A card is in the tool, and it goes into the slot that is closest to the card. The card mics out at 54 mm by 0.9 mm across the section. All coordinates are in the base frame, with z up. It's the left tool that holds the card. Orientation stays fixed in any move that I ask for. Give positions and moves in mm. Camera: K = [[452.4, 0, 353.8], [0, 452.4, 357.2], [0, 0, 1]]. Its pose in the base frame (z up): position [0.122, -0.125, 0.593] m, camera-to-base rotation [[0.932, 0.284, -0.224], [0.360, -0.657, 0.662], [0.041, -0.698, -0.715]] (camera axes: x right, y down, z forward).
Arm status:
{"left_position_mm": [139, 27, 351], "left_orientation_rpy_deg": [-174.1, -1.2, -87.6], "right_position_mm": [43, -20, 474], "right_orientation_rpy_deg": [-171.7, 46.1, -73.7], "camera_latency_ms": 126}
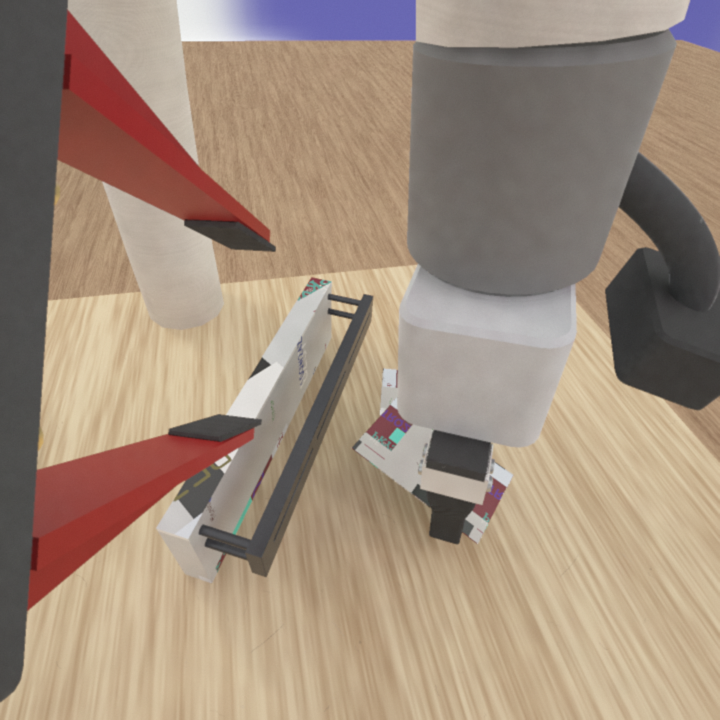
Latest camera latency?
126 ms
